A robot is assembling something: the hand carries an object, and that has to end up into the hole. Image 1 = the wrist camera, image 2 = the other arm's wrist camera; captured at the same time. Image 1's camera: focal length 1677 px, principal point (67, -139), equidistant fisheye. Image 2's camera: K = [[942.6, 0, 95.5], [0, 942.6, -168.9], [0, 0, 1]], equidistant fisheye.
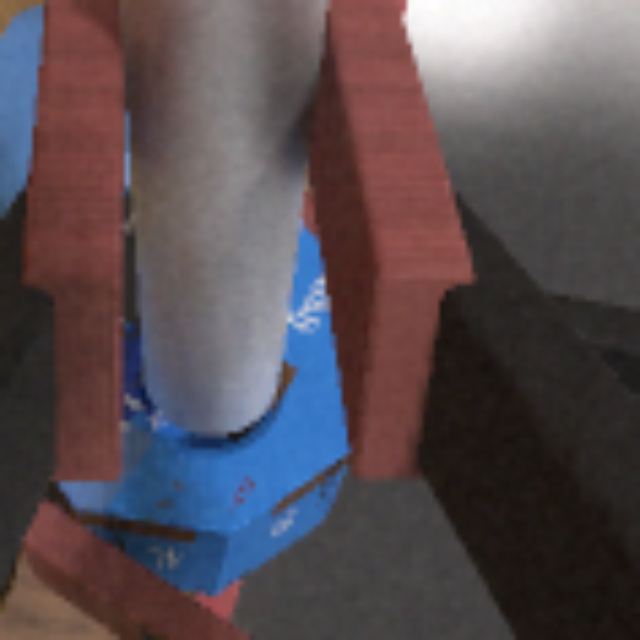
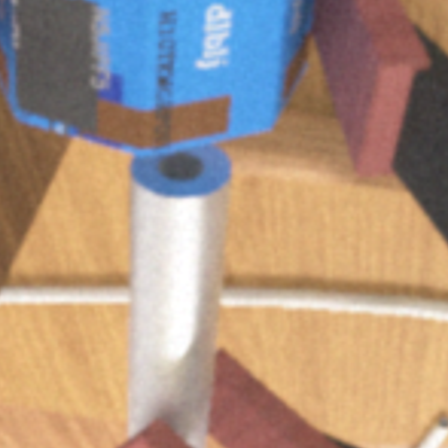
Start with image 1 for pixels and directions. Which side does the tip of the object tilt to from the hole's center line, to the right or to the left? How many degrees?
2 degrees right

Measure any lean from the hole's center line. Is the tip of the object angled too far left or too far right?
Too far right

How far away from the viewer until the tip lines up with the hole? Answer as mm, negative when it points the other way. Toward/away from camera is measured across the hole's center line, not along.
4.7

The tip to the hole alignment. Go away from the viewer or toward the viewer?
away
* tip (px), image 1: (211, 371)
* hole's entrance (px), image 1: (206, 381)
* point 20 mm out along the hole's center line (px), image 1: (213, 326)
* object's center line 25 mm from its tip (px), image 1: (214, 294)
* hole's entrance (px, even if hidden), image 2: (162, 79)
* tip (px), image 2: (181, 166)
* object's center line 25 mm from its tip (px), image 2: (176, 268)
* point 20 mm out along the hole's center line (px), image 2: (157, 175)
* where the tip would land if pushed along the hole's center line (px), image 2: (186, 88)
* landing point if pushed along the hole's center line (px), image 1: (205, 413)

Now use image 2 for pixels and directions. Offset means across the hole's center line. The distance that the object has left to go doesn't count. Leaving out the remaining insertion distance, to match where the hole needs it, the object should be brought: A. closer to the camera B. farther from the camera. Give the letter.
B
